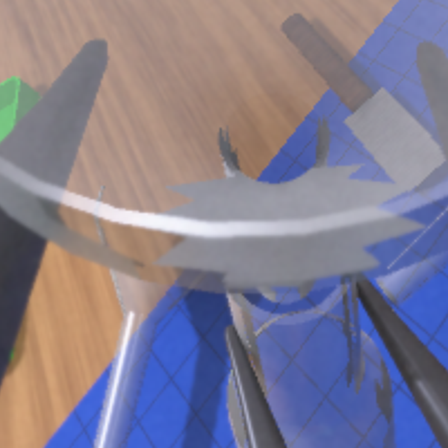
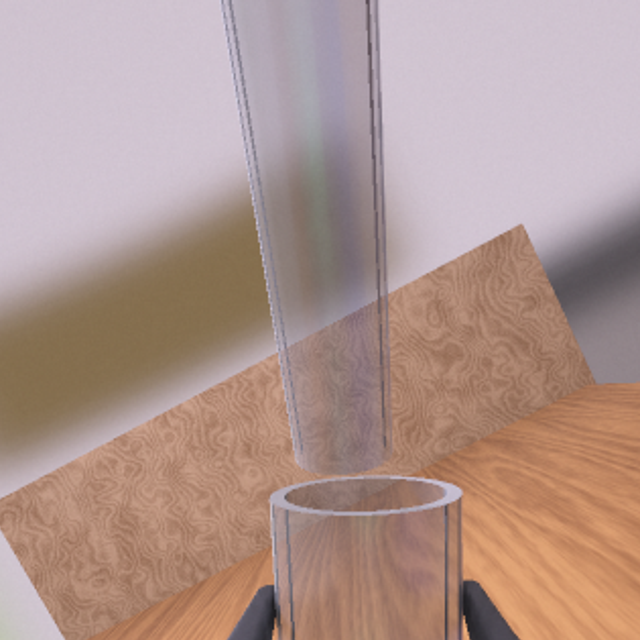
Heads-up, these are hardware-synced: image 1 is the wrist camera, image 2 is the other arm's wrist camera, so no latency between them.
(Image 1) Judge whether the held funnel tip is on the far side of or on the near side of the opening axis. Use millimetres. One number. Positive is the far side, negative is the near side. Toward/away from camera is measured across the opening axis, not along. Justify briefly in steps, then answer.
Image 1: tip at [284, 268], opening at [287, 261]
Image 2: tip at [344, 453], opening at [365, 493]
Let g be the gap along the axis, d the offset away from image 1's camera, and s the offset to the right in image 1
s ≈ -0.8 mm
In image 1 it looks -1.0 mm out along the axis: 0.58 g + 0.82 d = -1.0
In image 2 it looks 4.8 mm out along the axis: 0.98 g + 0.19 d - 0.06 s = 4.8
Solving: g = 5.9 mm, d = -5.4 mm
Answer: -5.4
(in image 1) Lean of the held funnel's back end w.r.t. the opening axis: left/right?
right
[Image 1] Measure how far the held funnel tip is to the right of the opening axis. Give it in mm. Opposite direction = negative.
-0.8
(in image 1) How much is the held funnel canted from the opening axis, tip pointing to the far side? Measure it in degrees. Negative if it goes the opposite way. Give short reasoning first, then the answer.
Tip at [284, 268]
50 mm back along its center line: [273, 129]
If it were straight, that would be at [248, 53]
The difference has a component of 69.0 px to the near side
At about 5.14 px/mm, that's 69.0 / 5.14 = 13.4 mm
Its back end leans asin(13.4 / 50) = 16° that way, so its tip points to the far side
Answer: 16
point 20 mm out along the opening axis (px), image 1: [276, 190]
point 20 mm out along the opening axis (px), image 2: [360, 333]
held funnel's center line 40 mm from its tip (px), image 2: [306, 68]
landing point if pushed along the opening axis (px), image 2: [345, 501]
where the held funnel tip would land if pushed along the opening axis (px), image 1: [287, 288]
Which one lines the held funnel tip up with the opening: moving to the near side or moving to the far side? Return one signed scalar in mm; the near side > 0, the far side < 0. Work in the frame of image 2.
-4.8
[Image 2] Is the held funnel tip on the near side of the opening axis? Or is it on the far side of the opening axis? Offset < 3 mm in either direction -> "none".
near side
